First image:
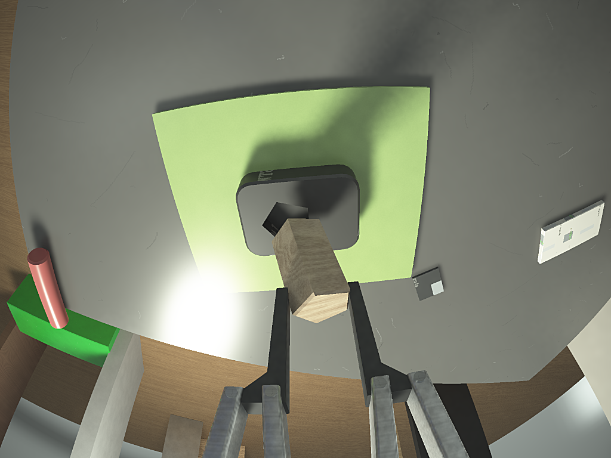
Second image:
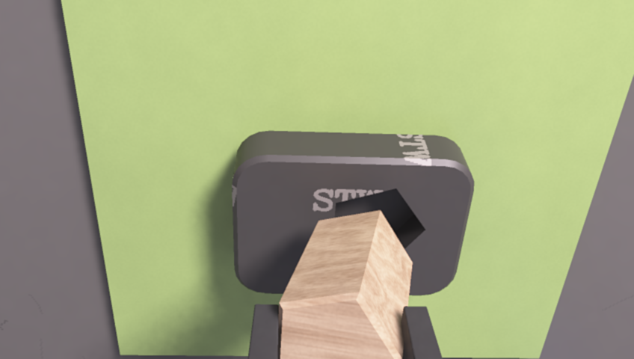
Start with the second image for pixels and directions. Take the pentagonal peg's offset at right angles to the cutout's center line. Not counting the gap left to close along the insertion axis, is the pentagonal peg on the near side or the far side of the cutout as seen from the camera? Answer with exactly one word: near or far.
near

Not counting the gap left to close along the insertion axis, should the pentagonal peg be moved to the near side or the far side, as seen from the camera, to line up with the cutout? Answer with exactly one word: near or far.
far

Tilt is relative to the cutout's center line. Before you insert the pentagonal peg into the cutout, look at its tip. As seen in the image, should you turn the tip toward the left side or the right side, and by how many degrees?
The left side, 10 degrees

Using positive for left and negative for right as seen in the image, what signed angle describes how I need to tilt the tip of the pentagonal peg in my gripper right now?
10°

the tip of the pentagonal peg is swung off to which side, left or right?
right

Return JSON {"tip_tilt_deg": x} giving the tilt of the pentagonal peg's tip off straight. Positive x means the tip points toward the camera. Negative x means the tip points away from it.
{"tip_tilt_deg": -15}

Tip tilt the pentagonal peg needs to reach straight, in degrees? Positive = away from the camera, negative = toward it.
-15°

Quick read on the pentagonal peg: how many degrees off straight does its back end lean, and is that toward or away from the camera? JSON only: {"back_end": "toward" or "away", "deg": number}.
{"back_end": "toward", "deg": 15}

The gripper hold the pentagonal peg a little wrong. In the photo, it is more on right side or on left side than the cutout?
Left side
